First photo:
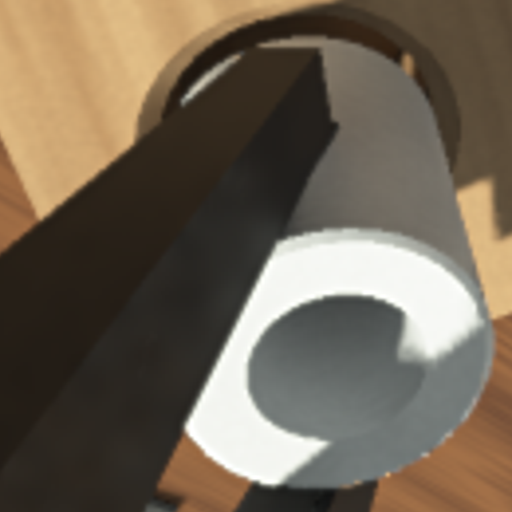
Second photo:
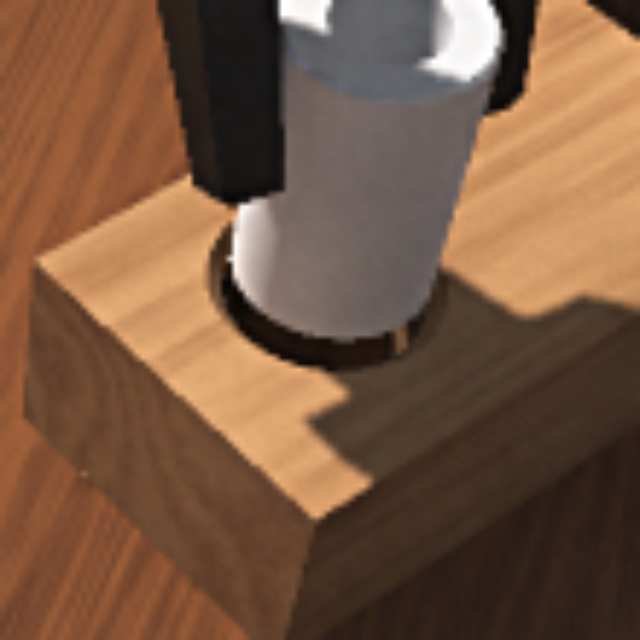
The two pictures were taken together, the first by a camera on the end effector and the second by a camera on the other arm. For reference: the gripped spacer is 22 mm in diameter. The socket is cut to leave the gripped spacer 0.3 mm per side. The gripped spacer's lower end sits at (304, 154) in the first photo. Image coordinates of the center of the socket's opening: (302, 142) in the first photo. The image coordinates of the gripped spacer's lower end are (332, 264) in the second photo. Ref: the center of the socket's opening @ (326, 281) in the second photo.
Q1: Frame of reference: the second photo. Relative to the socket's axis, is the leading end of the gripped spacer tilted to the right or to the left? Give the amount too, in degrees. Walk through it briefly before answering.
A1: Leading end at (332, 264)
30 mm back along its center line: (386, 38)
If it were straight, that would be at (386, 38)
The difference has a component of 0.2 px to the right
At about 10.43 px/mm, that's 0.2 / 10.43 = 0.0 mm
Its rear end leans asin(0.0 / 30) = 0° that way
=> 0 deg
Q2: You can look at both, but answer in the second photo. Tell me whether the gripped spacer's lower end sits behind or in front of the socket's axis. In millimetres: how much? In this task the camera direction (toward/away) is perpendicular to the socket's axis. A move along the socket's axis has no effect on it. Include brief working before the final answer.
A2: The second photo: leading end at (332, 264), socket at (326, 281)
The first photo: leading end at (304, 154), socket at (302, 142)
Let g be the gap along the axis, d the offset away from the second photo's camera, and s the offset to the right in the second photo
s ≈ 0.1 mm
In the second photo it looks 1.9 mm out along the axis: 0.72 g + 0.69 d = 1.9
In the first photo it looks 1.1 mm out along the axis: 0.48 g - 0.6 d - 0.64 s = 1.1
Solving: g = 2.5 mm, d = 0.1 mm
=> 0.1 mm behind
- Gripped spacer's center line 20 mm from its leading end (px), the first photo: (324, 279)
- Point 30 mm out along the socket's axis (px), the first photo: (332, 335)
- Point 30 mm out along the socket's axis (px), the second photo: (379, 59)
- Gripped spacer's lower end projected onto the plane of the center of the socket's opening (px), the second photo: (328, 281)
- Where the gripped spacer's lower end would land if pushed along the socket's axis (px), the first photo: (302, 140)
